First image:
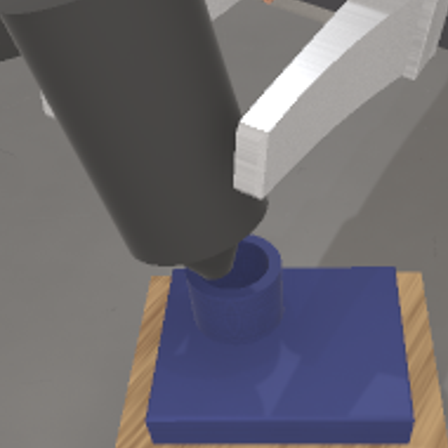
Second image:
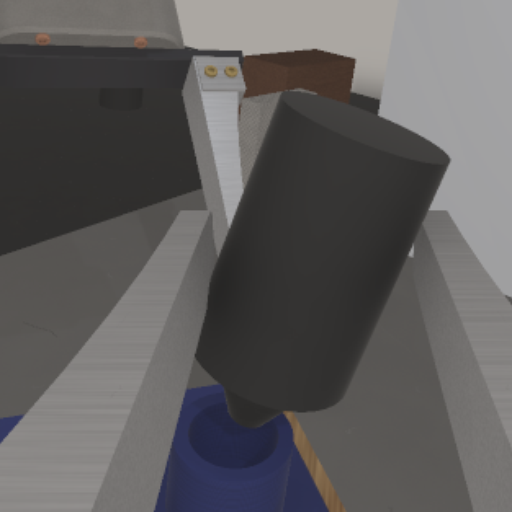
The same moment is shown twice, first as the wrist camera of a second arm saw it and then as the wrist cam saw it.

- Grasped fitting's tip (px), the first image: [217, 268]
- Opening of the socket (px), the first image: [233, 264]
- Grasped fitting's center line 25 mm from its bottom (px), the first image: [181, 184]
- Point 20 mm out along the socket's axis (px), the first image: [224, 199]
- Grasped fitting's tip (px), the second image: [246, 413]
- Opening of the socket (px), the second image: [233, 433]
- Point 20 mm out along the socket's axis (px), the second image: [244, 351]
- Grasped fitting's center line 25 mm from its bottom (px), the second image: [287, 315]
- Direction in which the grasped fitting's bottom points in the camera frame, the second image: [-0.36, 0.91, 0.20]
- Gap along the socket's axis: 1.4 mm
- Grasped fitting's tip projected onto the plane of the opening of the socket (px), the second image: [245, 419]
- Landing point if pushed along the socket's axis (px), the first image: [218, 272]
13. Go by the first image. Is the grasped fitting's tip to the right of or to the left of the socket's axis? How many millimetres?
4.2 mm left
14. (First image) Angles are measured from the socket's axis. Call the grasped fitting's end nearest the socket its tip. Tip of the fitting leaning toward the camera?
Yes
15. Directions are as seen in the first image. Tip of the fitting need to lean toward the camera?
No
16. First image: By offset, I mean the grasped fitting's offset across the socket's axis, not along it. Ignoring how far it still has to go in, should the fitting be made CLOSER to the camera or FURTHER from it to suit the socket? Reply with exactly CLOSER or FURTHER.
FURTHER
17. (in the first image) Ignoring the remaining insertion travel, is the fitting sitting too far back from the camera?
No.
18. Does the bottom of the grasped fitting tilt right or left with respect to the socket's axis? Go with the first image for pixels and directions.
Right
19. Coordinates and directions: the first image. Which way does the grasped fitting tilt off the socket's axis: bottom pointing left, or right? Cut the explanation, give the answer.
Right
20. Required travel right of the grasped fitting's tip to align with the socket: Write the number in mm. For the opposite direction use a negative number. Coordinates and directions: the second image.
-2.1
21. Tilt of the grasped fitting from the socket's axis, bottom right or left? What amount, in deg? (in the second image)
13° left
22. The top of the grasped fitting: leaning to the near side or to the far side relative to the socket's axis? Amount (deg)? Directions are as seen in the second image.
3° to the far side
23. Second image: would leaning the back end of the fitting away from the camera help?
no
